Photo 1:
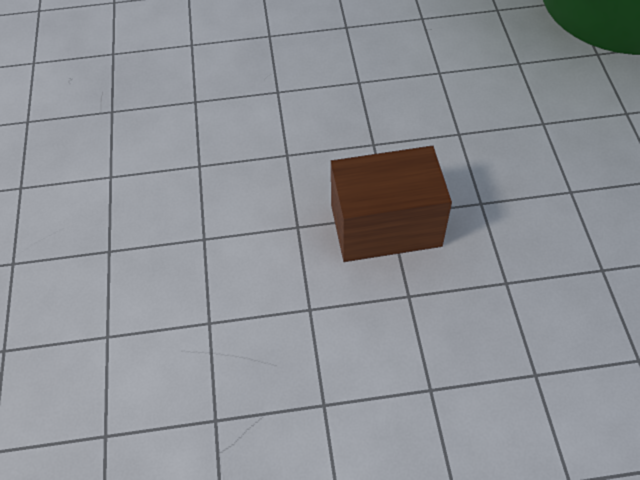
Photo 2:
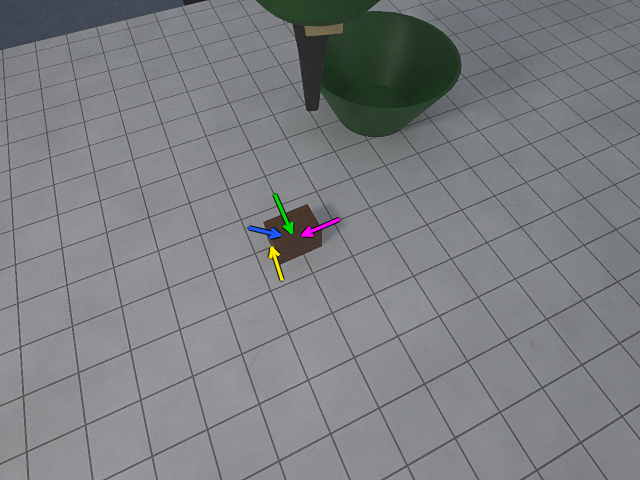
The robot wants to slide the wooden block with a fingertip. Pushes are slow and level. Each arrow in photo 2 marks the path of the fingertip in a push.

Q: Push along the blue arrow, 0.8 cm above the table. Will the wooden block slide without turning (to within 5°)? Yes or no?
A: No
